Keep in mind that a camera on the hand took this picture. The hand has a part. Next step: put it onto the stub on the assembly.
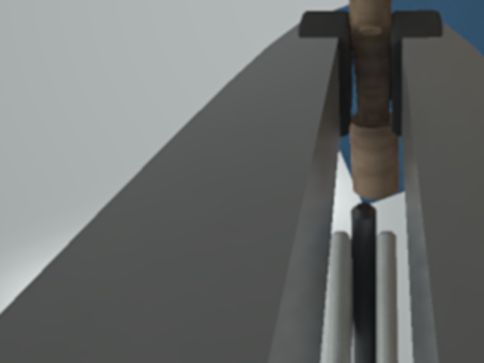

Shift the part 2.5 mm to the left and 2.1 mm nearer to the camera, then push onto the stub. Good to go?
No. Tilt the part's tail end 7 degrees nearer to the camera, pivoting on its leading end. Then make that move, and slide it straight on.
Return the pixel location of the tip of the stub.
[363, 206]
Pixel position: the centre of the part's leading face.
[376, 188]
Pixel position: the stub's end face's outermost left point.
[356, 206]
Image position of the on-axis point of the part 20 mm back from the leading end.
[373, 94]
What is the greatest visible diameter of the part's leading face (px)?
47
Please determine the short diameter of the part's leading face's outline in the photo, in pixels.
23
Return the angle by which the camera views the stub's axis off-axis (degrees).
55
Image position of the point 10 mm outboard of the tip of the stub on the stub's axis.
[363, 162]
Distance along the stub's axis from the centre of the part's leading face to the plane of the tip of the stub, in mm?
2.7 mm
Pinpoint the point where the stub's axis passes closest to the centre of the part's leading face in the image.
[363, 194]
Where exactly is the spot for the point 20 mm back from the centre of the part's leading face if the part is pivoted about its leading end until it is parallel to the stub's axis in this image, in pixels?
[375, 99]
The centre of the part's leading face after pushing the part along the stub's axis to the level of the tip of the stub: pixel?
[376, 200]
